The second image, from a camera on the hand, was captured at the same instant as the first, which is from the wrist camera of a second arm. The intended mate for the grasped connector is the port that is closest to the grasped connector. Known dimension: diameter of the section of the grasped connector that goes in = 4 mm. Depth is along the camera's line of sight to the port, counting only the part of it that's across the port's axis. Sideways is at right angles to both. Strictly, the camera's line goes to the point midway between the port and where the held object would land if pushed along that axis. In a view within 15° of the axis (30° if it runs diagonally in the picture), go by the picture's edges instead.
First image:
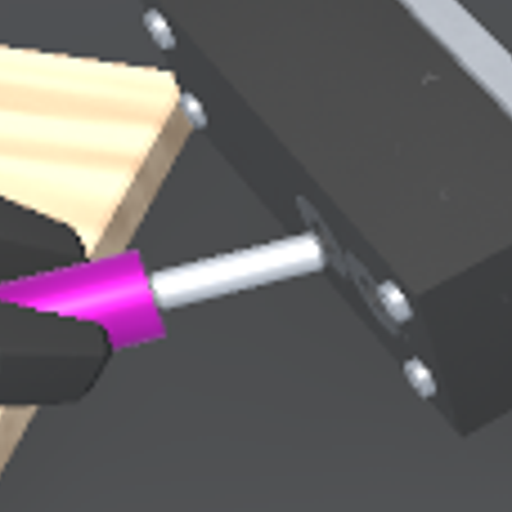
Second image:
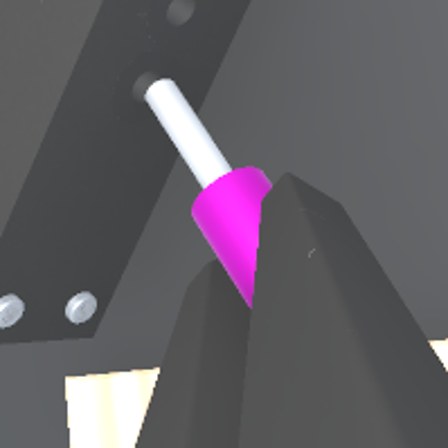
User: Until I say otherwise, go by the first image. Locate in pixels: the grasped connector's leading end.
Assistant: [321, 249]
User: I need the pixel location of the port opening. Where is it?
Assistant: [323, 236]
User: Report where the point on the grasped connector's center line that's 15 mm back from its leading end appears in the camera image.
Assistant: [181, 285]
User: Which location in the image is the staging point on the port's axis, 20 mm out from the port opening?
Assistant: [154, 325]
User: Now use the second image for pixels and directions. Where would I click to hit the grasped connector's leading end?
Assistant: [158, 88]
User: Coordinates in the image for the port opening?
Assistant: [146, 86]
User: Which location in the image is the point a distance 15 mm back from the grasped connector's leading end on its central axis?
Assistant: [216, 177]
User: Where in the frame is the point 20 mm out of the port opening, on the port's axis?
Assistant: [254, 170]
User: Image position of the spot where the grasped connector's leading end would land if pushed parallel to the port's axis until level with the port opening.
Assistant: [154, 85]
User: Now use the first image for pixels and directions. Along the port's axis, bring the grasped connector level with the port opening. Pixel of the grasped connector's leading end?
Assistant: [327, 246]
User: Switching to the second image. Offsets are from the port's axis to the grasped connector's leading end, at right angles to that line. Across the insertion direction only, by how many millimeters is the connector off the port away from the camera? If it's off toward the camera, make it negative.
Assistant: +1.1 mm
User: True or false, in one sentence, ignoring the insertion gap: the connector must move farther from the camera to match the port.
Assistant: False, it must not move farther from the camera.
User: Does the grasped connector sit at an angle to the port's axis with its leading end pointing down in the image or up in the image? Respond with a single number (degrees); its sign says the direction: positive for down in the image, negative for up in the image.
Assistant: -16
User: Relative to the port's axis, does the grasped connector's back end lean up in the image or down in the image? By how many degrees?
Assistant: 16 degrees down
